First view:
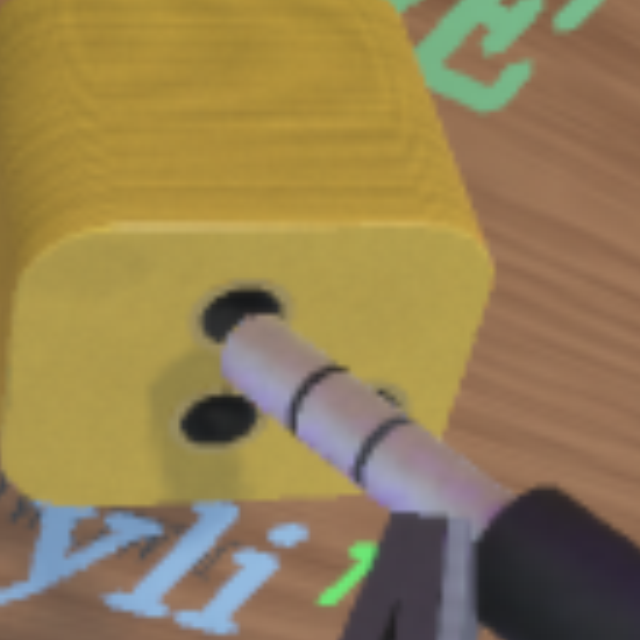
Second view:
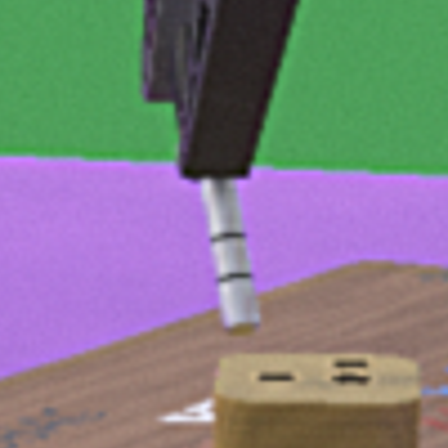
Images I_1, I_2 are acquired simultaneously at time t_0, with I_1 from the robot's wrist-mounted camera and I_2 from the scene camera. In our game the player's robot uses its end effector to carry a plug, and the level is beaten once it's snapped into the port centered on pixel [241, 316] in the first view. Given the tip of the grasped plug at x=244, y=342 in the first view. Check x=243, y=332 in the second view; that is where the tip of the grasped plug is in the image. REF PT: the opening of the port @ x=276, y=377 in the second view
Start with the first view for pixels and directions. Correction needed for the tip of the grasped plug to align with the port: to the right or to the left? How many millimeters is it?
0 mm

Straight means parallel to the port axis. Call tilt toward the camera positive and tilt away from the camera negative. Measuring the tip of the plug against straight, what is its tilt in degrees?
-3°

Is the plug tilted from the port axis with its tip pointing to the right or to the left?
left

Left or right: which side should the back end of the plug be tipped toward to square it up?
Left

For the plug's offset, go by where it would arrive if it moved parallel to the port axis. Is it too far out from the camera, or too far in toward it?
Too far in toward the camera, 6 mm.

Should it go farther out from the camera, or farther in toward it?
Farther out from the camera, 6 mm.
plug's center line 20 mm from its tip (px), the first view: x=417, y=477
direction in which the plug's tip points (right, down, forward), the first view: [-0.74, -0.45, 0.51]
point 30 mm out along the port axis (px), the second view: x=280, y=208
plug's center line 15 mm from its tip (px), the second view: x=229, y=251
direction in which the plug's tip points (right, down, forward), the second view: [0.13, 0.96, -0.23]
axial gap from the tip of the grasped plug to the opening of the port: 8 mm
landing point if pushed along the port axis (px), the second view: x=242, y=379
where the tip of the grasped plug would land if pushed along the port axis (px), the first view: x=225, y=267

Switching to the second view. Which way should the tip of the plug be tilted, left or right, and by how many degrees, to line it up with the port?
Left, 10 degrees
